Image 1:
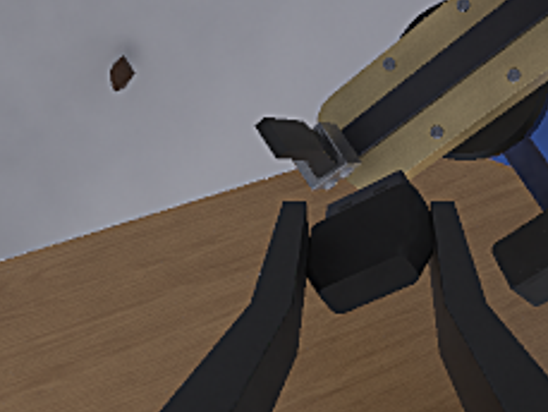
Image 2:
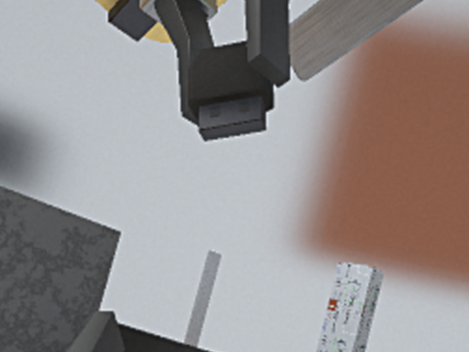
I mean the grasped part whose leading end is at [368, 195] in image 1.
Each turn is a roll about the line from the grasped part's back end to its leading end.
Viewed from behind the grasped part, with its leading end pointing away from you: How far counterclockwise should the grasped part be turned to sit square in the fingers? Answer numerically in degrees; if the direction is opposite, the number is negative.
-30.4
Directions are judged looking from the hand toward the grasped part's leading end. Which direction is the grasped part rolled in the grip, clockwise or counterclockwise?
counterclockwise
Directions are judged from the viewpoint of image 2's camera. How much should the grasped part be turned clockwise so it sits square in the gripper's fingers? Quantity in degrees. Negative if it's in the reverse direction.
-30.4
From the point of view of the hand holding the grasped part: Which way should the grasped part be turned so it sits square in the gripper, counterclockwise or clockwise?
clockwise
